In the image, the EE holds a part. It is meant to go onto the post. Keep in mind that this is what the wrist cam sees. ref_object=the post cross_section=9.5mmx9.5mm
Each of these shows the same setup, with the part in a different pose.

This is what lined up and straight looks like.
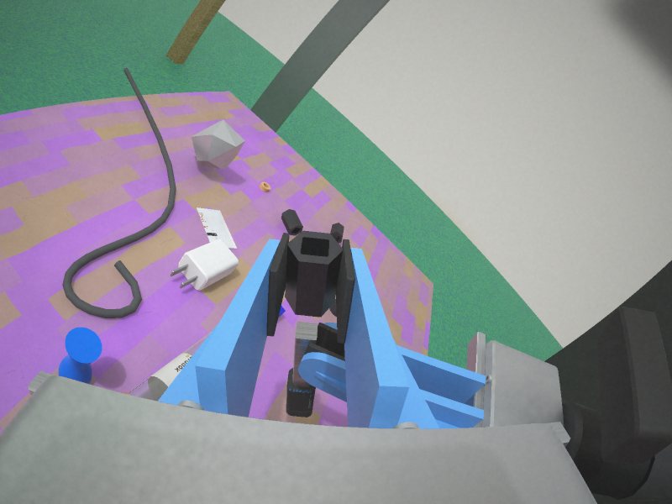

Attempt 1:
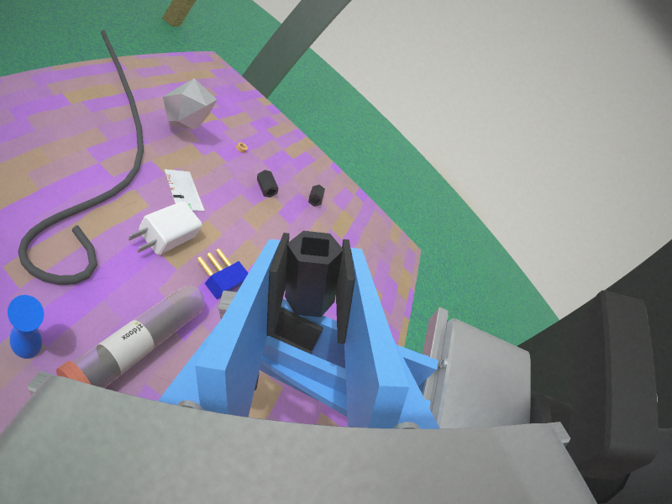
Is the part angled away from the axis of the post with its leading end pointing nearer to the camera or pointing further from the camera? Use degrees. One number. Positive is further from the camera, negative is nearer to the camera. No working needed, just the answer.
-6
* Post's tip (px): (231, 300)

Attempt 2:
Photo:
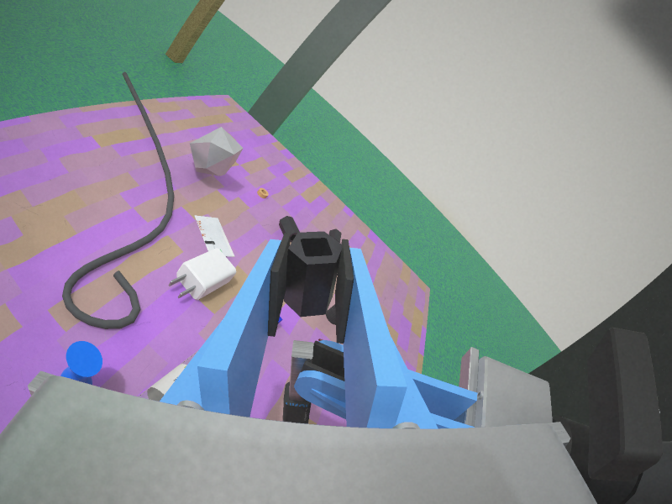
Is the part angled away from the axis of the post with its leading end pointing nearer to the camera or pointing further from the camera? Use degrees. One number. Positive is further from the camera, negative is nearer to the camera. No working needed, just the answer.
0
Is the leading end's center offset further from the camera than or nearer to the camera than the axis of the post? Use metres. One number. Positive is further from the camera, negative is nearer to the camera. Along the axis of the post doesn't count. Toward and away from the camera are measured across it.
0.004
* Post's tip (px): (302, 349)

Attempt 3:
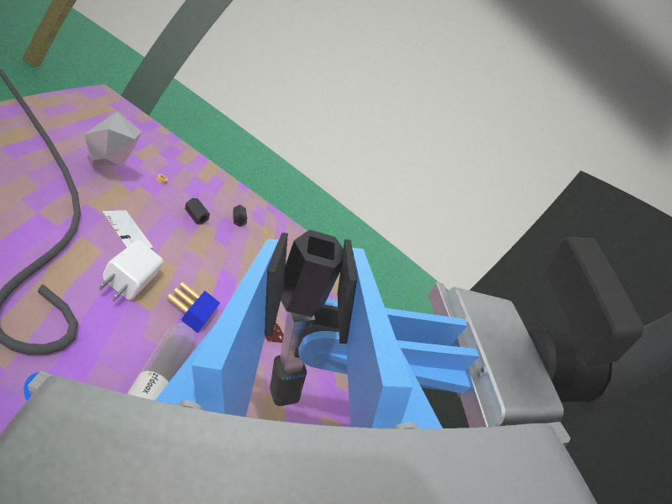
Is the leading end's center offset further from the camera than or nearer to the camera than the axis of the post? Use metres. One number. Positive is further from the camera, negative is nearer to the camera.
-0.001
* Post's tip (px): (301, 312)

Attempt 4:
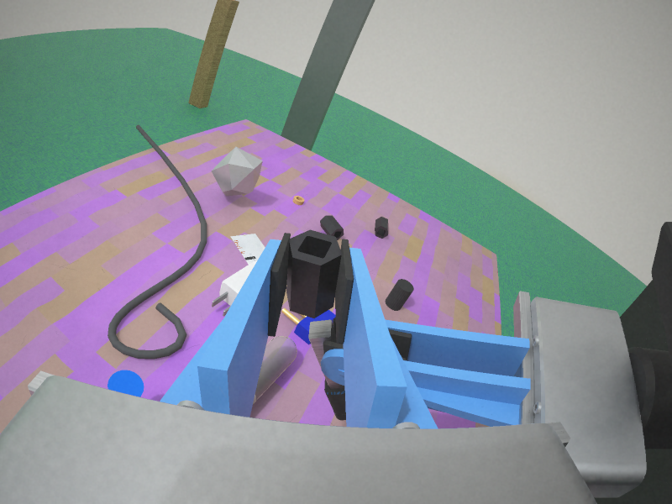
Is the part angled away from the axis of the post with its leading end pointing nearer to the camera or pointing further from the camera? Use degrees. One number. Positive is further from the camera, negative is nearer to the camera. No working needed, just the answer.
6
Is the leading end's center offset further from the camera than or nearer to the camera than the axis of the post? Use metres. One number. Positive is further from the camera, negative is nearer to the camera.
0.004
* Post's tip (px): (320, 329)

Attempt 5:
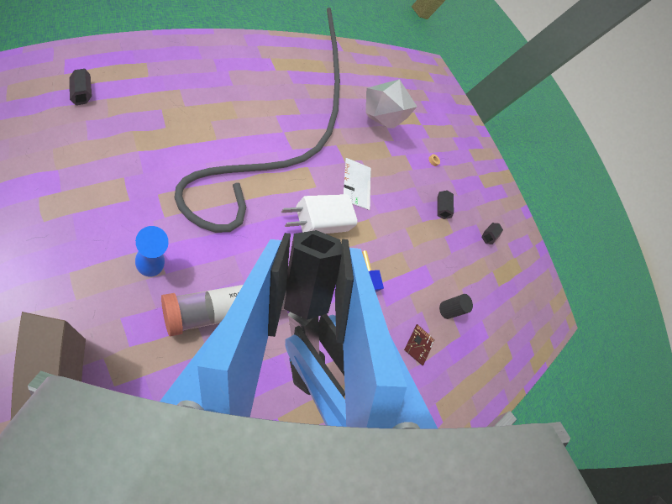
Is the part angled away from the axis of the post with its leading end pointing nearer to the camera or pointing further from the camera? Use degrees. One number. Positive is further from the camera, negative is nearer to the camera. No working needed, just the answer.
-16
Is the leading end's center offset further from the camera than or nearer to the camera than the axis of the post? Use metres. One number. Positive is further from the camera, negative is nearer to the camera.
-0.001
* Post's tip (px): (303, 313)

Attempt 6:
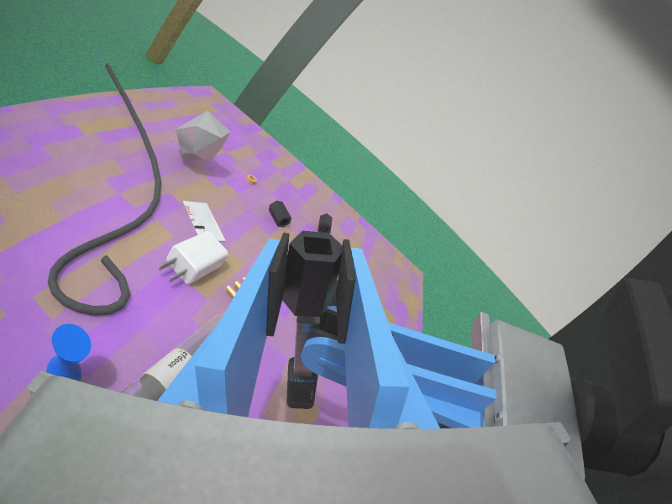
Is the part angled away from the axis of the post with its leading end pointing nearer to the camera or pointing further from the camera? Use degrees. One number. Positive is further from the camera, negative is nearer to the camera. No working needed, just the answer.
-3
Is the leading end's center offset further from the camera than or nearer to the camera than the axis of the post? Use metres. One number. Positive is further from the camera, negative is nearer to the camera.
0.000
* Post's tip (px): (308, 314)

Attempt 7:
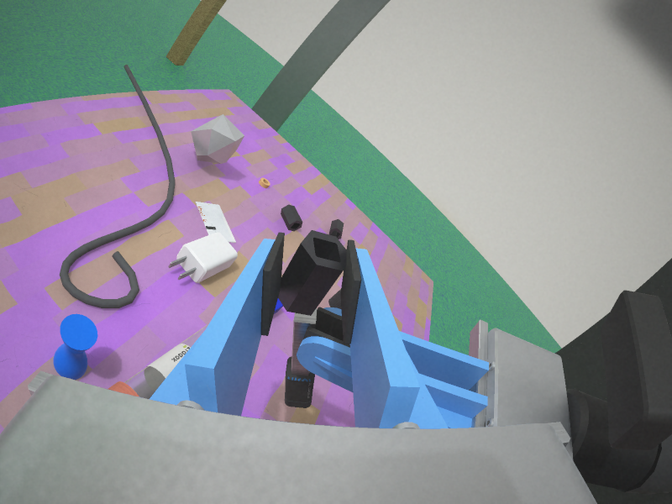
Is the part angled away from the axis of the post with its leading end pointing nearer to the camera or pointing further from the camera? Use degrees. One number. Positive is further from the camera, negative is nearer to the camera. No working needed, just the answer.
2
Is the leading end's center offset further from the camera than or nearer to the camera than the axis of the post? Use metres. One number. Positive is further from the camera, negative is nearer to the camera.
-0.002
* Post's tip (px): (305, 314)
